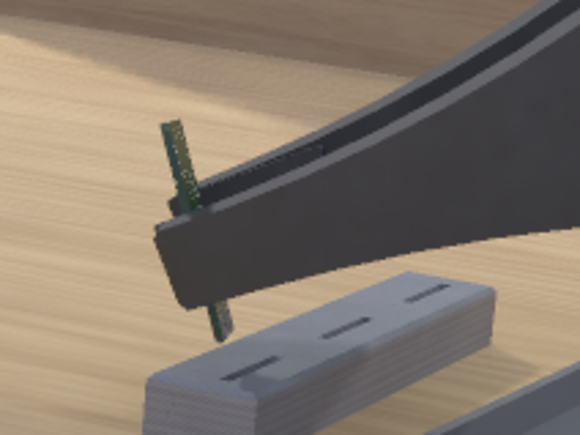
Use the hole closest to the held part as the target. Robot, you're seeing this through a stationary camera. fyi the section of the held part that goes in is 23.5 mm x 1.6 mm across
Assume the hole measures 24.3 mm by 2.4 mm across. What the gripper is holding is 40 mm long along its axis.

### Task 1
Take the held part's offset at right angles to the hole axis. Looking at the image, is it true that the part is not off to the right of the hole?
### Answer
Yes
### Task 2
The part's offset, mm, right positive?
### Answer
-5.4 mm
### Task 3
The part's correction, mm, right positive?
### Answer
5.4 mm
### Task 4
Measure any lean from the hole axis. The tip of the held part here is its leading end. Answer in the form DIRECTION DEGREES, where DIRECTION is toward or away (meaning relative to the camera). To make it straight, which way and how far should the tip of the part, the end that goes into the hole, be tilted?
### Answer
away 8
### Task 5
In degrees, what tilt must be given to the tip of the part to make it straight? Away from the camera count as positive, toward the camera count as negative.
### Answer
+8°
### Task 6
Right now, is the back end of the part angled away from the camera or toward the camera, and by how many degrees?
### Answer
Away from the camera, 8 degrees
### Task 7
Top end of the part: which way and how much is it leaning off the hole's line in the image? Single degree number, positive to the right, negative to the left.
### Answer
-19°
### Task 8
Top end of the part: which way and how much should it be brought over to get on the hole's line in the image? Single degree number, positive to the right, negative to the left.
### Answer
19°
